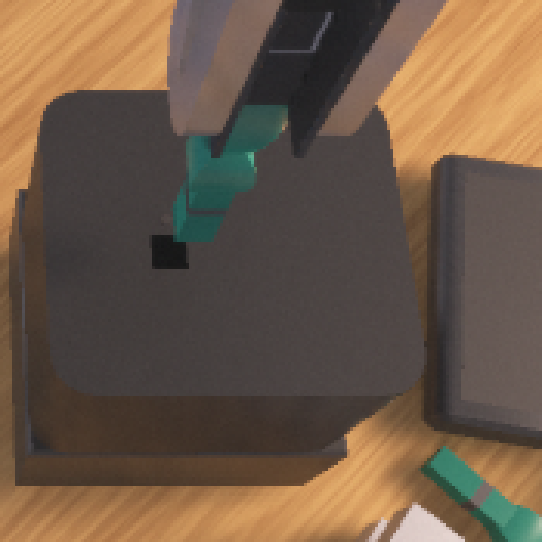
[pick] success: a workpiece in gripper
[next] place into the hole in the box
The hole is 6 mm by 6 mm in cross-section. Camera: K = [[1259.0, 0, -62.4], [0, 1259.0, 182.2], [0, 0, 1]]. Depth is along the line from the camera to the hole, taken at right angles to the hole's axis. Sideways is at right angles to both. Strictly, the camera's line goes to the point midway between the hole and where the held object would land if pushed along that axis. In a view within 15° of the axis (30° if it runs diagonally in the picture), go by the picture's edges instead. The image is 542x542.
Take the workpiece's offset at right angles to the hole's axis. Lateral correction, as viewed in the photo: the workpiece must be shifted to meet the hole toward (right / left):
Left

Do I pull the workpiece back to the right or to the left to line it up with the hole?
left

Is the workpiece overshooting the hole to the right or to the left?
right

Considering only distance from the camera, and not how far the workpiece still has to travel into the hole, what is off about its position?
It is too far from the camera

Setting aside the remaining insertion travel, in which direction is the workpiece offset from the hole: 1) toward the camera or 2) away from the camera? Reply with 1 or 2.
2

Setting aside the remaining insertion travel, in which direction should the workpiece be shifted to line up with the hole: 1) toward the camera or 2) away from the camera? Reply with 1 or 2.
1
